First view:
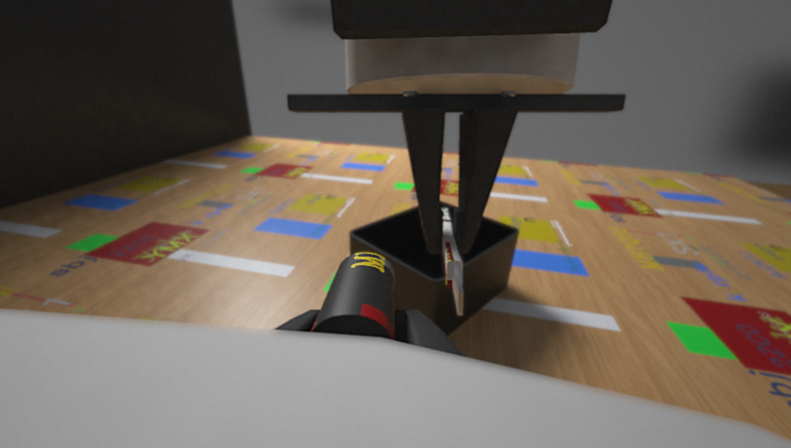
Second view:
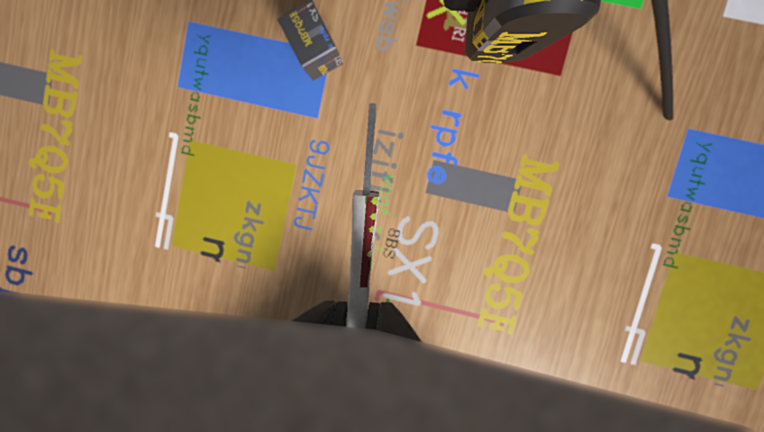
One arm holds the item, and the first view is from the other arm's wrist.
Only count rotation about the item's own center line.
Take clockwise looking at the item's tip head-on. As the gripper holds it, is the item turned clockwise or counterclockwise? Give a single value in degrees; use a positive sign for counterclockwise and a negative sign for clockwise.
3
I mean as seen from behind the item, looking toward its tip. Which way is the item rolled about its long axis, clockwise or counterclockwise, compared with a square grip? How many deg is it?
clockwise, 3°
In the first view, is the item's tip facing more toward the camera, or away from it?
toward
